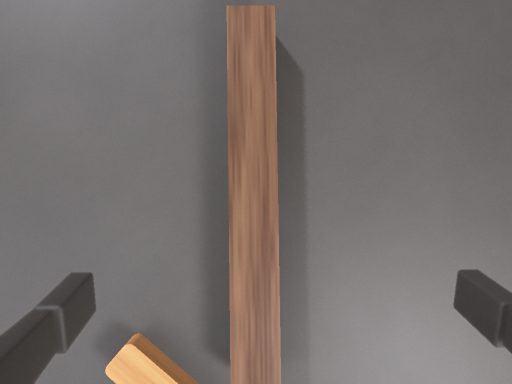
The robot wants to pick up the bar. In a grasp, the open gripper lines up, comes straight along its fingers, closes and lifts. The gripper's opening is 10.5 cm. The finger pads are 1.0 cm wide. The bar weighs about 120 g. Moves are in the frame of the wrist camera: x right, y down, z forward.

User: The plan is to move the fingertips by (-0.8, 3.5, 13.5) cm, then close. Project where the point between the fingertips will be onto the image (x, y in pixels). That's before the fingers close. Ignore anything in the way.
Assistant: (253, 290)

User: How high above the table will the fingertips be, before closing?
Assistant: 0.6 cm

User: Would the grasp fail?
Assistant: No
